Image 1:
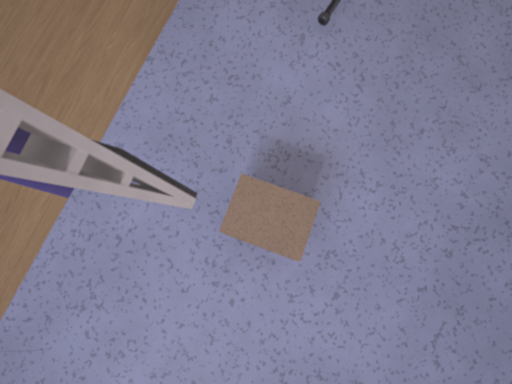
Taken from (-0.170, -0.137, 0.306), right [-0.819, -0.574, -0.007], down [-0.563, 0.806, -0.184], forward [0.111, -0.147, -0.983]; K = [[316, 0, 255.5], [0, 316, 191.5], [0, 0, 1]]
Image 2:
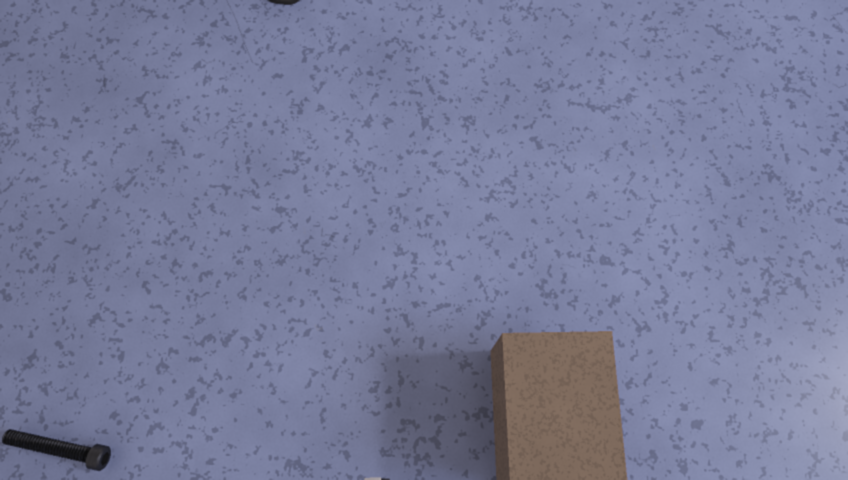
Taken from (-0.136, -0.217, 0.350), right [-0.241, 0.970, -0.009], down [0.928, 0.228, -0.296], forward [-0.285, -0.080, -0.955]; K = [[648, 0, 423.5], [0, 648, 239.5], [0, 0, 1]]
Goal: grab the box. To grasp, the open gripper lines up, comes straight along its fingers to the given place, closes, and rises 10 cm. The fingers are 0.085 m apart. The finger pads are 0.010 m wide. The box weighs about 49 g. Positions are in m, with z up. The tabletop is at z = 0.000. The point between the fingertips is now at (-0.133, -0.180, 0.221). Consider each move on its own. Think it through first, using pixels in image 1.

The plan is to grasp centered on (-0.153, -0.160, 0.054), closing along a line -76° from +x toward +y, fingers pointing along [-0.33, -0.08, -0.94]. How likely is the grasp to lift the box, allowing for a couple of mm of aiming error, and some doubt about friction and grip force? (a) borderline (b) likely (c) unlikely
Open fingertips: (238, 264) and (276, 165)
Their height above the table: 0.054 m
Way in: clear.
The fingers overlap it by 0.008 m from their tips.
Width at the pads: 0.049 m
Once gripped, the pads press on it head-on.
Weight: about 49 g
Center of mass: (268, 219)
The pads can hold that.
Answer: b

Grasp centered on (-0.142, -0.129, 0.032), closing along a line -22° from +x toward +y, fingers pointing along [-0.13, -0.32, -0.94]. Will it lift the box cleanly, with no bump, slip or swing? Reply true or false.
Open fingertips: (201, 197) and (253, 282)
Their height above the table: 0.032 m
Way in: clear.
The fingers overlap it by 0.013 m from their tips.
They only catch its edge, so the first finger pushes it aside.
Answer: false

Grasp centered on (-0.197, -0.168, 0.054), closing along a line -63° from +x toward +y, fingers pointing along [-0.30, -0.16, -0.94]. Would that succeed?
Open fingertips: (303, 294) and (314, 185)
Their height above the table: 0.054 m
Way in: clear.
The fingers overlap it by 0.008 m from their tips.
They meet a corner or a slope.
That's too steep for friction to hold.
Answer: No

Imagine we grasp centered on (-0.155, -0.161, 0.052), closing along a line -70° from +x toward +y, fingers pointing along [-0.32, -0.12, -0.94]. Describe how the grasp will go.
Open fingertips: (245, 267) and (272, 165)
Their height above the table: 0.052 m
Way in: clear.
The fingers overlap it by 0.011 m from their tips.
Width at the pads: 0.049 m
Once gripped, the pads press on it about 5° from head-on.
Weight: about 49 g
Center of mass: (268, 219)
The pads can hold that.
Answer: It's held firmly, and lifts cleanly.

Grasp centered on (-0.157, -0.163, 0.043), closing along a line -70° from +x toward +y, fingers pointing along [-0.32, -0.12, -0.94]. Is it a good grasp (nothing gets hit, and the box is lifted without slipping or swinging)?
Open fingertips: (250, 265) and (276, 167)
Their height above the table: 0.043 m
Way in: clear.
The fingers overlap it by 0.020 m from their tips.
Width at the pads: 0.050 m
Once gripped, the pads press on it about 5° from head-on.
Weight: about 49 g
Center of mass: (268, 219)
The pads can hold that.
Answer: Yes
